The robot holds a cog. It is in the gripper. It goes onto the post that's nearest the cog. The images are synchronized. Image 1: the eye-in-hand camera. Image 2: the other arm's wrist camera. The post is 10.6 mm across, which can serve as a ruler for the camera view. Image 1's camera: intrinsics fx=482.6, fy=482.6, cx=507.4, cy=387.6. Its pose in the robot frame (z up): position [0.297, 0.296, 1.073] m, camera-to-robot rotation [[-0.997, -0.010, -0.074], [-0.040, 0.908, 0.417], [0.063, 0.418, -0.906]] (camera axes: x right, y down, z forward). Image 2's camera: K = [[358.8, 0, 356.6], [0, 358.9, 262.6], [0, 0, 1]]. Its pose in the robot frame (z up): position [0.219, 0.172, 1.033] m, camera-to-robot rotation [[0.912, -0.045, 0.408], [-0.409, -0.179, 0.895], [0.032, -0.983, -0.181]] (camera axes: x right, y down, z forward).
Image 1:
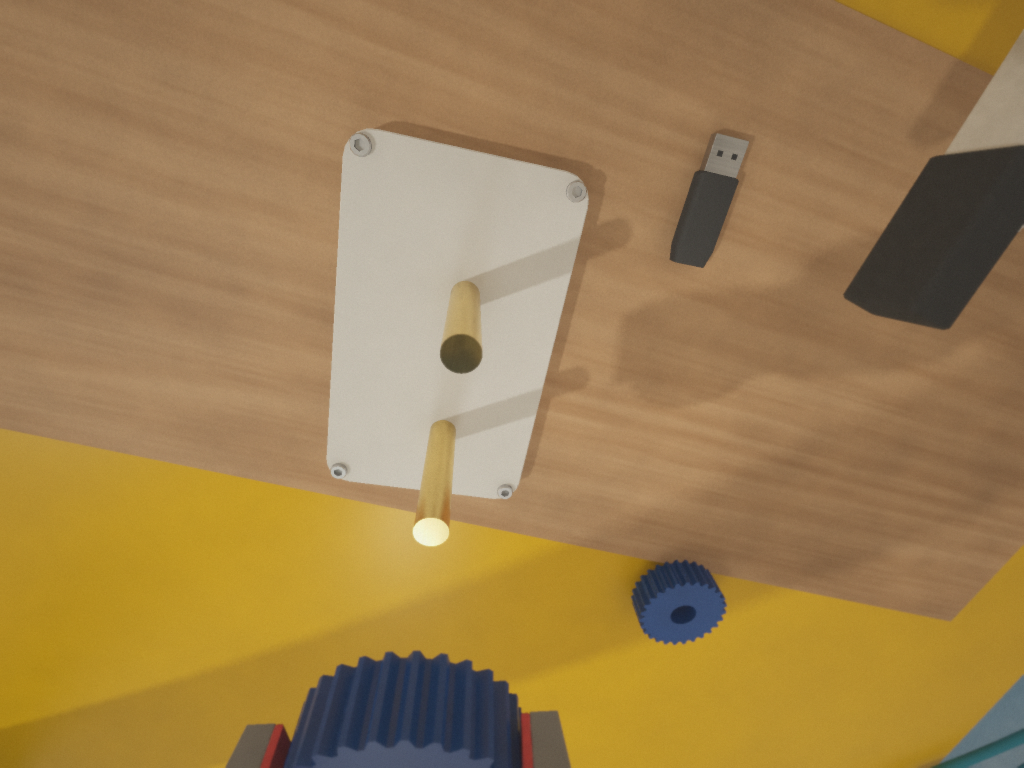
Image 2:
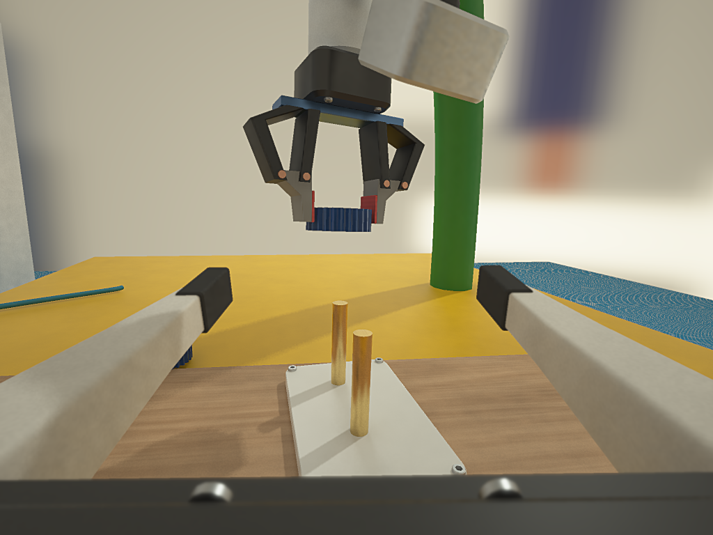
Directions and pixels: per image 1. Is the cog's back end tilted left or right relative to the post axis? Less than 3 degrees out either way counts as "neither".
neither
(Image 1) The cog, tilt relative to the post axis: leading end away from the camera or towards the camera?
Towards
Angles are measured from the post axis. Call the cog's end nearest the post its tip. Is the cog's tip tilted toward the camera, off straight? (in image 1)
Yes.
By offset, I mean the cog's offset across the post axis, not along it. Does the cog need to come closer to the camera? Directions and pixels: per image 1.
Yes.
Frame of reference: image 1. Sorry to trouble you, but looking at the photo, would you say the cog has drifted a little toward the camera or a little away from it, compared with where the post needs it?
away
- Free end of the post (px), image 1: (431, 532)
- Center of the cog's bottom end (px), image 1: (414, 716)
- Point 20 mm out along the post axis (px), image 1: (424, 585)
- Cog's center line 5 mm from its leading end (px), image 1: (410, 744)
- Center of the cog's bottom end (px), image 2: (338, 230)
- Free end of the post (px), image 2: (340, 302)
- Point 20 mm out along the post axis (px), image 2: (340, 274)
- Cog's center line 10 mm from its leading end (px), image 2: (338, 216)
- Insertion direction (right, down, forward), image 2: [-0.03, 0.98, 0.18]
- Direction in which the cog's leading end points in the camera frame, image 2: [-0.03, 0.99, 0.11]
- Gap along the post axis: 49.6 mm
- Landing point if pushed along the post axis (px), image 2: (336, 300)
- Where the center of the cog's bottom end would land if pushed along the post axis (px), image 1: (432, 545)
